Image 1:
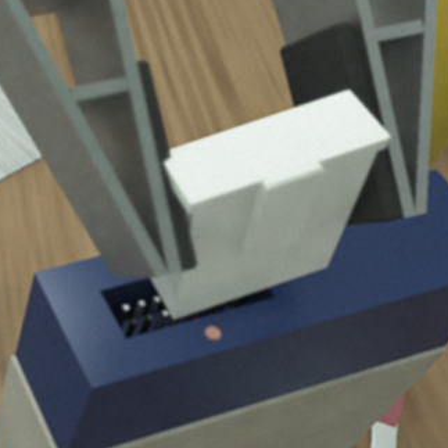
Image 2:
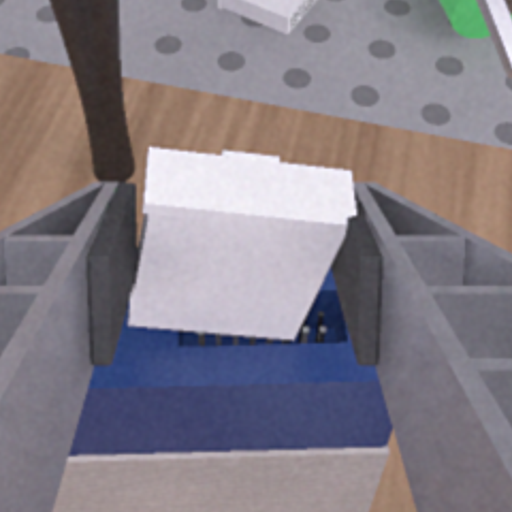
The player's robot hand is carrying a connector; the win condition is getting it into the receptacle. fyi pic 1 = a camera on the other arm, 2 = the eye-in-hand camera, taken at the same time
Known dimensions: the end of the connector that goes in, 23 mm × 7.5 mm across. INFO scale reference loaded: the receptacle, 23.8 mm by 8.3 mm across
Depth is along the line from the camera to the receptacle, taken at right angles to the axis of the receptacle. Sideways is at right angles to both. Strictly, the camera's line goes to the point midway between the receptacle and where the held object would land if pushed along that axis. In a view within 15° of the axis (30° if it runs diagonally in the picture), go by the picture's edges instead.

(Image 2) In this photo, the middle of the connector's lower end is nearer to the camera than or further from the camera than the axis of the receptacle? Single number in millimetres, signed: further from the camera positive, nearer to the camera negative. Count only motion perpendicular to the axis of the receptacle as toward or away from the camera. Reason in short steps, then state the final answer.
Image 2: lower end at (212, 309), receptacle at (261, 317)
Image 1: lower end at (236, 272), receptacle at (187, 293)
Let g be the gap along the axis, d the offset away from image 2's camera, and s the offset to the right in image 2
s ≈ -7.0 mm
In image 2 it looks 0.8 mm out along the axis: 0.47 g + 0.88 d + 0.05 s = 0.8
In image 1 it looks 5.7 mm out along the axis: 0.61 g - 0.53 d - 0.58 s = 5.7
Solving: g = 2.6 mm, d = -0.1 mm
Answer: -0.1

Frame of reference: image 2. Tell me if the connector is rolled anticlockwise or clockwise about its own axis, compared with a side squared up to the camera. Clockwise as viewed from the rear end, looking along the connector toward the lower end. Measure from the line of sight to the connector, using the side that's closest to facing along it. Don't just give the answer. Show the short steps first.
Across its lower end, its midline runs from (130, 301) to (291, 316)
Square to the camera, that would run from (134, 282) to (289, 335)
So it's rolled about 15° anticlockwise
Answer: anticlockwise

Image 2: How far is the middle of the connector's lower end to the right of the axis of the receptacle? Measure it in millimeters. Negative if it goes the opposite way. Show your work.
Lower end at (212, 309), receptacle at (261, 317)
Gap along the axis ≈ 2.6 mm
Pushed straight in, it lands at (212, 318)
Its miss has a component of 49.2 px to the left
Scale that way ≈ 7.0 px/mm
Offset = 49.2 / 7.0 = 7.0 mm
Answer: -7.0

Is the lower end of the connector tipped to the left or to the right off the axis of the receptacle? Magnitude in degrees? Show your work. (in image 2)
Lower end at (212, 309)
20 mm back along its center line: (238, 229)
If it were straight, that would be at (208, 228)
The difference has a component of 29.9 px to the right
At about 8.11 px/mm, that's 29.9 / 8.11 = 3.7 mm
Its rear end leans asin(3.7 / 20) = 11° that way, so its lower end points to the left
Answer: left, 11°

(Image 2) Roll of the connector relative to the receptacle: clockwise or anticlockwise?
clockwise

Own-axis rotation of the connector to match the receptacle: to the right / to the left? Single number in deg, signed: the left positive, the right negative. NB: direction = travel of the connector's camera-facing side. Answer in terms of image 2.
-2

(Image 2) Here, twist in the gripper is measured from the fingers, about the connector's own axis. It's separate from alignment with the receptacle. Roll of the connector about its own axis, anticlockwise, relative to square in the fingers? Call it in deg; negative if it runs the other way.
0
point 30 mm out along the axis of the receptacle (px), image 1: (255, 152)
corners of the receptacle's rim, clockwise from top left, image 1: (99, 290), (244, 252), (275, 297), (125, 339)
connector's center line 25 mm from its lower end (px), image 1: (266, 165)
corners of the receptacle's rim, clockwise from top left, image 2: (178, 294), (341, 290), (348, 342), (177, 347)
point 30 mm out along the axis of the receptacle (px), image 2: (267, 192)
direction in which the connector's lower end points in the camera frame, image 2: [-0.18, 0.67, 0.72]
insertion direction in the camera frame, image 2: [0.00, 0.67, 0.74]
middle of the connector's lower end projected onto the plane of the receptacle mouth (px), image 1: (230, 283)
